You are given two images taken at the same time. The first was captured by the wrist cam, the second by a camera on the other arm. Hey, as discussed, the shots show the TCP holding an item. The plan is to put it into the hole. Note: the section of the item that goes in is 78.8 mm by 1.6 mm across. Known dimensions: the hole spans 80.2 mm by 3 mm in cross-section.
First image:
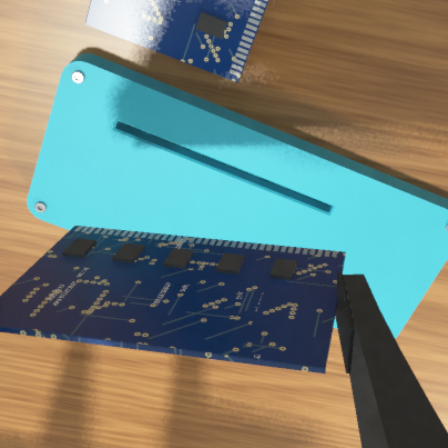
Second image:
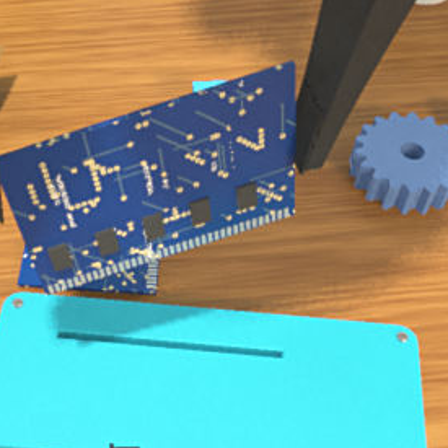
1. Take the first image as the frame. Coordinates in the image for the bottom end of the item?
(206, 240)
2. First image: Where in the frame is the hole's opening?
(226, 168)
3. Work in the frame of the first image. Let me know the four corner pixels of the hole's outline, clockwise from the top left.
(118, 121), (331, 206), (328, 213), (116, 129)
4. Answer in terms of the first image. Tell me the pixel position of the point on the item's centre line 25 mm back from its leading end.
(179, 283)
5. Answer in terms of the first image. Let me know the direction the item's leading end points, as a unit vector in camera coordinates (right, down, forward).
[0.19, -0.40, 0.89]
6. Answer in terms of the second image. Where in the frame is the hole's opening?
(169, 343)
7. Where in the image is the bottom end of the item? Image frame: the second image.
(170, 253)
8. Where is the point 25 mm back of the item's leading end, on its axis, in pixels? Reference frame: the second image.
(158, 193)
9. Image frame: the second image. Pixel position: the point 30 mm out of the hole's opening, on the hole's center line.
(172, 291)
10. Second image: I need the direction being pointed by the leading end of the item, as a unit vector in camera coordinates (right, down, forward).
[0.16, 0.53, 0.83]
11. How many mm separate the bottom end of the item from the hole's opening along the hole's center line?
49.5 mm
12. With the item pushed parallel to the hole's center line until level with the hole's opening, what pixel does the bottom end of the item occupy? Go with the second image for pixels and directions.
(165, 345)
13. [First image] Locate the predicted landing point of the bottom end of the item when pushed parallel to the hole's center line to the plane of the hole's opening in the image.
(222, 169)
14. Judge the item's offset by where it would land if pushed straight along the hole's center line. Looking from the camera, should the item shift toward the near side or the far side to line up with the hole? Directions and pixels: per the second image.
Far side
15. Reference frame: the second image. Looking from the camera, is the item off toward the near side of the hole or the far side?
Near side
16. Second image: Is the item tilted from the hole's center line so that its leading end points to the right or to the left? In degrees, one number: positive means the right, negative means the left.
9
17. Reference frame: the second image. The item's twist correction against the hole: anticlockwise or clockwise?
The twist correction is clockwise.
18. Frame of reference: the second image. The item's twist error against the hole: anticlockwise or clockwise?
The twist error is anticlockwise.
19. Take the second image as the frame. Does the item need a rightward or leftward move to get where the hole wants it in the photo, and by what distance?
Rightward, 1.2 mm
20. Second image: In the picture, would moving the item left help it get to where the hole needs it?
No
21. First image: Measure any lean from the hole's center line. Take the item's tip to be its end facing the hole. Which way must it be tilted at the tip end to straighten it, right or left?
left
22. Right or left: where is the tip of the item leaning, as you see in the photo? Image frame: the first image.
right
